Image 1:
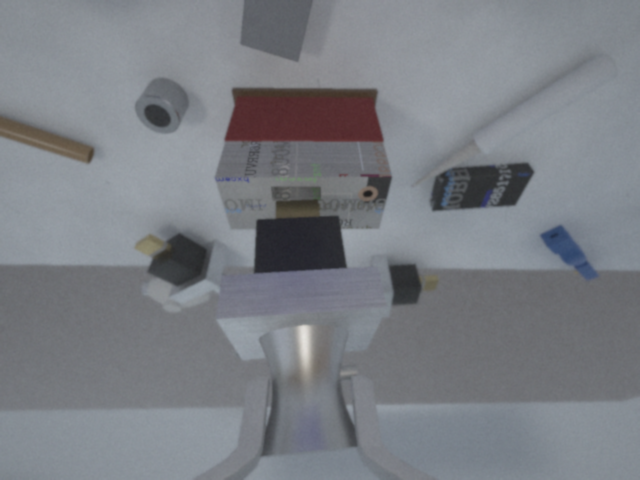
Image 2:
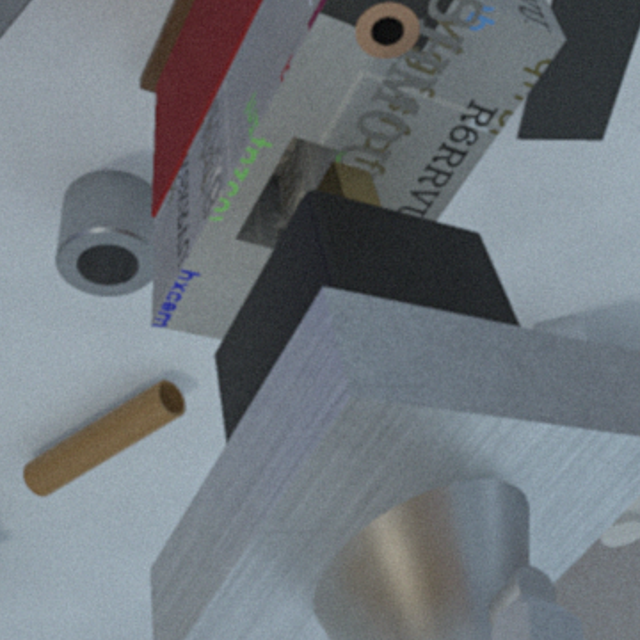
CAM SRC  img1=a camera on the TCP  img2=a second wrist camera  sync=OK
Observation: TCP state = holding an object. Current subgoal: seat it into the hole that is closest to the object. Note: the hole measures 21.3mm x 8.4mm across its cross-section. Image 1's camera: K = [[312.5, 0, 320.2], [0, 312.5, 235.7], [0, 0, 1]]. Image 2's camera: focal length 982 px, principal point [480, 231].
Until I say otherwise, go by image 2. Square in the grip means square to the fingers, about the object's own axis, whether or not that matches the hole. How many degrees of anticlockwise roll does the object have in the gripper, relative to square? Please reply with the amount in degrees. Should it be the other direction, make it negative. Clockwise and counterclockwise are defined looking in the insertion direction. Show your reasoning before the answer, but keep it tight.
Across its tip, its midline runs from [306, 205] to [340, 214]
Square in the fingers, that would run from [306, 205] to [340, 214]
So it's rolled about 0°
So: 0
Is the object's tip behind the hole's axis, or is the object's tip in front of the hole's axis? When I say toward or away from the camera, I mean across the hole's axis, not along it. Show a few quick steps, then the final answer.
Image 2: tip at [323, 210], hole at [289, 197]
Image 1: tip at [297, 204], hole at [296, 194]
Let g be the gap along the axis, d the offset away from image 2's camera, and s the offset to the right in image 2
s ≈ 4.7 mm
In image 2 it looks 2.4 mm out along the axis: 0.66 g + 0.75 d - 0.02 s = 2.4
In image 1 it looks 0.5 mm across the axis (right is positive): -0.83 d + 0.56 s = 0.5
Solving: g = 0.9 mm, d = 2.6 mm
So: Behind
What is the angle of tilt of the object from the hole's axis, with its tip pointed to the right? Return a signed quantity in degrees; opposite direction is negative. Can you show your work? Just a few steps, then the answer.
Tip at [323, 210]
50 mm back along its center line: [401, 490]
If it were straight, that would be at [366, 503]
The difference has a component of 36.0 px to the right
At about 8.85 px/mm, that's 36.0 / 8.85 = 4.1 mm
Its back end leans asin(4.1 / 50) = 5° that way, so its tip points to the left
So: -5
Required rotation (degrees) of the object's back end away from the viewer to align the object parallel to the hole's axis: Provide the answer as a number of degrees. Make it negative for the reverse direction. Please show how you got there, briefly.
Tip at [323, 210]
50 mm back along its center line: [401, 490]
If it were straight, that would be at [366, 503]
The difference has a component of 5.4 px toward the viewer
At about 4.65 px/mm, that's 5.4 / 4.65 = 1.2 mm
Its back end leans asin(1.2 / 50) = 1° that way, so its tip points away from the viewer
So: 1
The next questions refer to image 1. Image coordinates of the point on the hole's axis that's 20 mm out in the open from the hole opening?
[295, 229]
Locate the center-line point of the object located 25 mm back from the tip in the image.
[299, 251]
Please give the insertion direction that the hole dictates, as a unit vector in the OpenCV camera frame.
[-0.02, -0.77, 0.64]
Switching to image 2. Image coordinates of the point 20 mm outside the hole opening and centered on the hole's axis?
[300, 296]
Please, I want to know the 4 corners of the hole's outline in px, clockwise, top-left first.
[293, 135], [347, 153], [286, 252], [234, 239]
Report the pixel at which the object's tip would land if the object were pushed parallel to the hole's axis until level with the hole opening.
[322, 206]
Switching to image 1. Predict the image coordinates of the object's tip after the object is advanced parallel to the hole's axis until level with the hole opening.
[297, 202]
